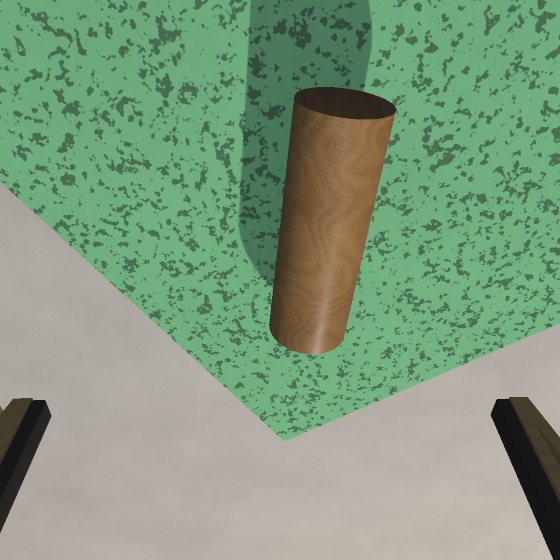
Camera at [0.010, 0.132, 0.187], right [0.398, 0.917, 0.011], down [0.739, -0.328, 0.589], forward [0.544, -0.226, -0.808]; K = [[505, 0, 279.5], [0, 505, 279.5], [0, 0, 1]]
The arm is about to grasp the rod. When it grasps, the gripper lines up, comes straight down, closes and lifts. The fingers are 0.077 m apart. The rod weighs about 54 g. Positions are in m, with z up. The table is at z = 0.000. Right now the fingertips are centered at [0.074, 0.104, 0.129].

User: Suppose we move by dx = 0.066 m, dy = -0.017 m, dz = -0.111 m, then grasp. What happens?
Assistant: It's held firmly, and lifts cleanly.

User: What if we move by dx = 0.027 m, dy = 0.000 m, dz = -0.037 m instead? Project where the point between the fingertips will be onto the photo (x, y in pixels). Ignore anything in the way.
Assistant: [315, 357]

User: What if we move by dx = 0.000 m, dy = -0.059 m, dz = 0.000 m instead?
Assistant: [4, 485]

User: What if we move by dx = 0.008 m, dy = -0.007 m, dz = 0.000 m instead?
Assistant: [255, 442]

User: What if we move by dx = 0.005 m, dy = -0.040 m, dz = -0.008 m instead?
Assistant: [106, 440]

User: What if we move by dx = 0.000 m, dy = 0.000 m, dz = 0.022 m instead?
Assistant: [272, 531]
